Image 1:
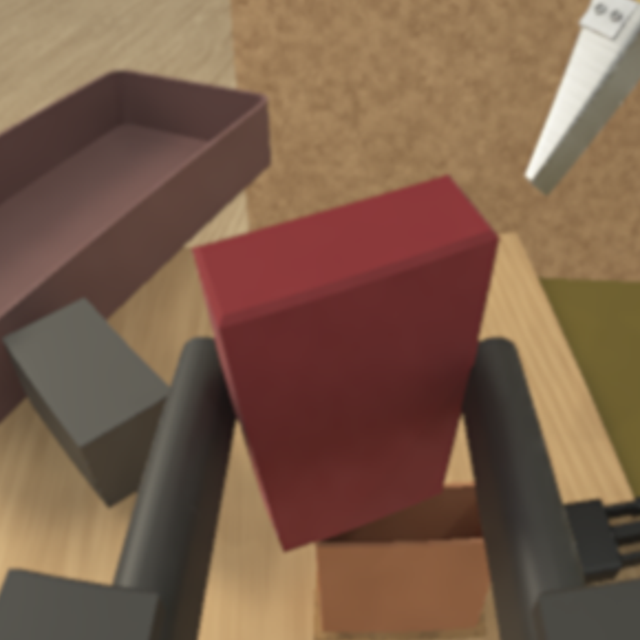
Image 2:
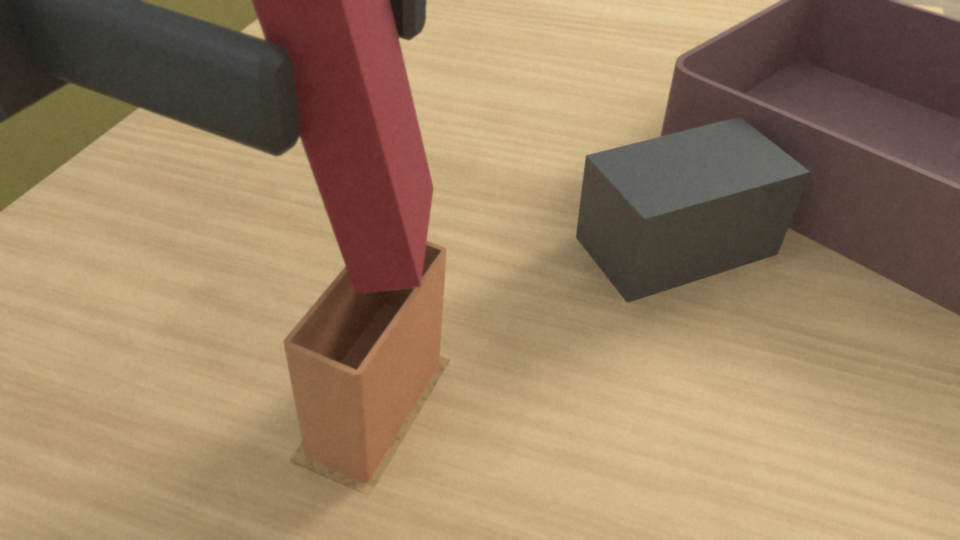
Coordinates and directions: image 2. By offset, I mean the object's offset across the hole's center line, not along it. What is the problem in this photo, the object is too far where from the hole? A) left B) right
B
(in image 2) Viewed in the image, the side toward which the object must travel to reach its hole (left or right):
Left
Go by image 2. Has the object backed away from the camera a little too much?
Yes
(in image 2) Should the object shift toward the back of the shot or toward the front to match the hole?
Toward the front
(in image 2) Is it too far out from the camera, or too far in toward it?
Too far out from the camera, 11 mm.
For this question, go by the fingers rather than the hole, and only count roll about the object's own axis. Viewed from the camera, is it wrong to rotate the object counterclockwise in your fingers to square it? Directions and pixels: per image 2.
Yes
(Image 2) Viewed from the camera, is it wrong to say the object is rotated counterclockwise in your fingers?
No
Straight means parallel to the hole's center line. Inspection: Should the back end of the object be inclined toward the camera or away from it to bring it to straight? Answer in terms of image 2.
The back end should be inclined 8.0° toward the camera.
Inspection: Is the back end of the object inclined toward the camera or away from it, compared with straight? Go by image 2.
The back end is inclined 8.0° away from the camera.
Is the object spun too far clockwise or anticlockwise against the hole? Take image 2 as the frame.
anticlockwise
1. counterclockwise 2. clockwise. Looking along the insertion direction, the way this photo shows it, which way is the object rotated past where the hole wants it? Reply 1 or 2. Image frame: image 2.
1
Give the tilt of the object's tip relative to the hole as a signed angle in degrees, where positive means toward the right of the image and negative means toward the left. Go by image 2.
+12.7°
